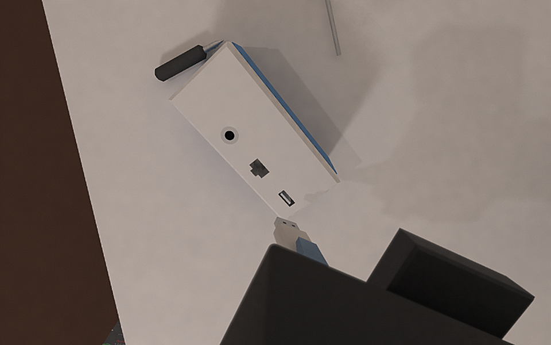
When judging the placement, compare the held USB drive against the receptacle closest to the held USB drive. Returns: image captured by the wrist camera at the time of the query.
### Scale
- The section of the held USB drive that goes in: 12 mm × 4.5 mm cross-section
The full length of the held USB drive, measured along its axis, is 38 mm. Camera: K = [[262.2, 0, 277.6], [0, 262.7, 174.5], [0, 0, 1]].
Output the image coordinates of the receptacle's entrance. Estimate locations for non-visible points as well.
(286, 198)
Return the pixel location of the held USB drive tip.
(285, 223)
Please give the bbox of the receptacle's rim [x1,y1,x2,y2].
[277, 189, 295, 206]
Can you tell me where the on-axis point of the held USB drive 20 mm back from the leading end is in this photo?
(293, 241)
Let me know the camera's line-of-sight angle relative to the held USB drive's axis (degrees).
29 deg
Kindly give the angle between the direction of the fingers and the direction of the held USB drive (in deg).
11 deg
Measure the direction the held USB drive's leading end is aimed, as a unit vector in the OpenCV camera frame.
[-0.19, -0.27, 0.94]
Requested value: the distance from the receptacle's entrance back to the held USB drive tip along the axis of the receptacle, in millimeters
33 mm
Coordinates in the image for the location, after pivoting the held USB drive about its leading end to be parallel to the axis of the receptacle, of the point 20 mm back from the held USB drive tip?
(285, 246)
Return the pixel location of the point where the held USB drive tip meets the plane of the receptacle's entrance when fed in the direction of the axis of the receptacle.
(284, 195)
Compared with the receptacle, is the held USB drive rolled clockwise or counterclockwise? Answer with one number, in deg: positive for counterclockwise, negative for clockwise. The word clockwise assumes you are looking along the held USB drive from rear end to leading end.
26
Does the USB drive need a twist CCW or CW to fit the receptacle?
It needs a 26° twist CW.
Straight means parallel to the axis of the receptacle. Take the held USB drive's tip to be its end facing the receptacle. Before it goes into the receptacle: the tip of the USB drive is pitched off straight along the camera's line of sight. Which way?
Away from the lens
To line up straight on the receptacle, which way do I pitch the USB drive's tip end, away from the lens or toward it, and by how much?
Toward the lens, 6°
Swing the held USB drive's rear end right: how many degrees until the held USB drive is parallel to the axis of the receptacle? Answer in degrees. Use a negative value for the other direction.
-12
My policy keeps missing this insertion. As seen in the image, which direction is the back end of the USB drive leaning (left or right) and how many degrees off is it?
Right, 12 degrees
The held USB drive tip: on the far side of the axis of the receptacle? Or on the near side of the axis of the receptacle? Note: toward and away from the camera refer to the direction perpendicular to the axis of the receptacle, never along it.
Near side
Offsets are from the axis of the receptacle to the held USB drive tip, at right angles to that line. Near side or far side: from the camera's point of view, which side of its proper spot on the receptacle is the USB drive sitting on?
Near side
